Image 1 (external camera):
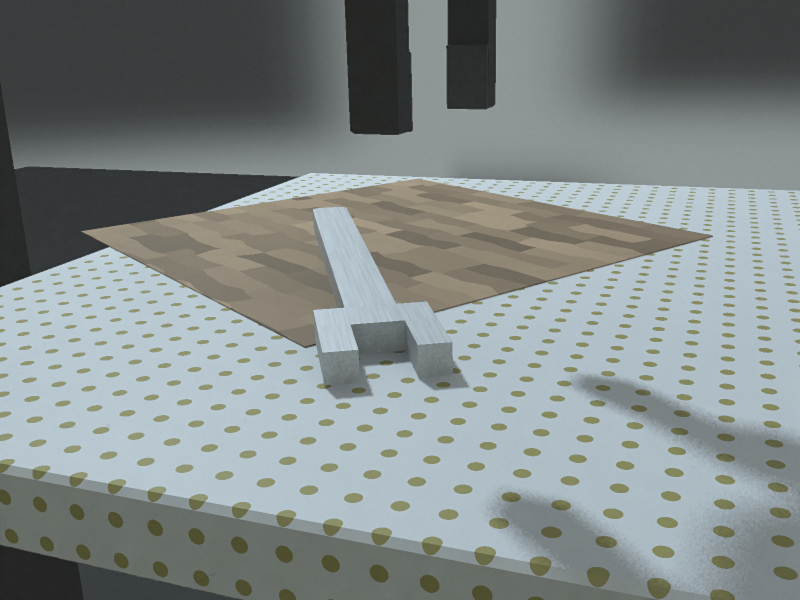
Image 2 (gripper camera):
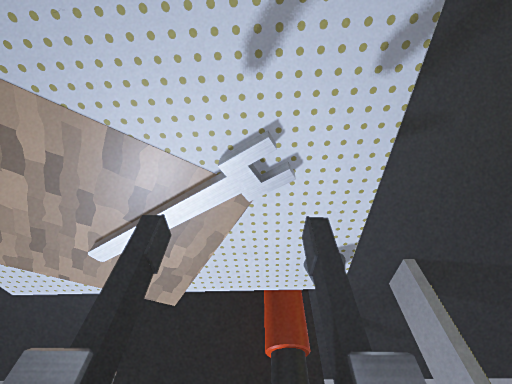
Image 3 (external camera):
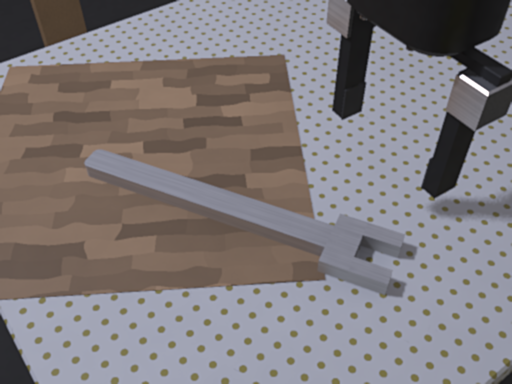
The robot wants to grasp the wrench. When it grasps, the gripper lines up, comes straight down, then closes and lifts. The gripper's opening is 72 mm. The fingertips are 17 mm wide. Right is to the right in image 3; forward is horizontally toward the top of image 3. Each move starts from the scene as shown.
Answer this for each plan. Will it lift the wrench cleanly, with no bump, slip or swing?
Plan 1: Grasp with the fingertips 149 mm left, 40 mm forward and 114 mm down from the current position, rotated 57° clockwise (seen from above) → No
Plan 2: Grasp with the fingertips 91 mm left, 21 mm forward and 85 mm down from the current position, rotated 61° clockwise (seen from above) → Yes
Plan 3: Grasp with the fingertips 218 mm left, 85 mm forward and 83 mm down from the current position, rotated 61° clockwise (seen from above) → No
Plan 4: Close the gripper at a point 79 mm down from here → No
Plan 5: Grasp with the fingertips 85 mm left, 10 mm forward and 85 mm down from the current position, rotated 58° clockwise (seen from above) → Yes
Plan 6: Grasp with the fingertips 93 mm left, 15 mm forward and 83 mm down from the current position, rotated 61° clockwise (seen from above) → Yes
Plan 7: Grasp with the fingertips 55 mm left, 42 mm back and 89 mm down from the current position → No
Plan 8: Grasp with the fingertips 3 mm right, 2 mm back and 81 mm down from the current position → No
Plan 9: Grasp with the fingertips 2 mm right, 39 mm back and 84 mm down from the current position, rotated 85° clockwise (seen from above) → No
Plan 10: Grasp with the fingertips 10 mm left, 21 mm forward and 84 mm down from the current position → No
